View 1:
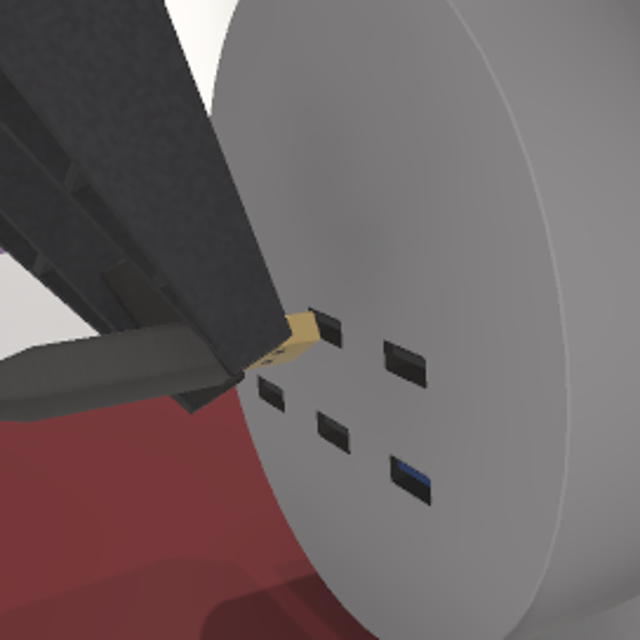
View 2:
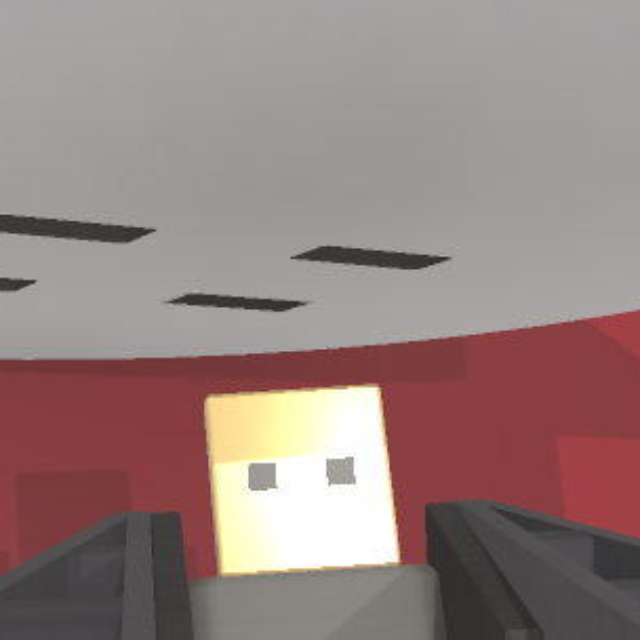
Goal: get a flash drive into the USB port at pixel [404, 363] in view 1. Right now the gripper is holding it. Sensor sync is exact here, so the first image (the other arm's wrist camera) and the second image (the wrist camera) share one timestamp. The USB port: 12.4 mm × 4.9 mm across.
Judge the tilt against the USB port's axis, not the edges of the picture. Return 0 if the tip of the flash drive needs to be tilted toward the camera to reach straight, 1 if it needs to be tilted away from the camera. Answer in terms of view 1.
0
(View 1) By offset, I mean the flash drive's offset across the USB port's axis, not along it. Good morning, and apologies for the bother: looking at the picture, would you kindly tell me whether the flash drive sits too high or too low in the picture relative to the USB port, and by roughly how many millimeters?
Too high, by 7.2 mm
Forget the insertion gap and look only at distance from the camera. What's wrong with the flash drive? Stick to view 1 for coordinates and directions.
Too far from the camera.
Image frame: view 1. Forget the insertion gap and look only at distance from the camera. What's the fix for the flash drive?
Move it toward the camera.
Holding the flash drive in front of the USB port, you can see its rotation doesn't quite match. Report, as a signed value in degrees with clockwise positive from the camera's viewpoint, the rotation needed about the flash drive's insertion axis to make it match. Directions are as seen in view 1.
+30 degrees
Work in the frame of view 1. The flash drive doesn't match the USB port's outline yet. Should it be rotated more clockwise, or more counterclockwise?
It should be rotated more clockwise.
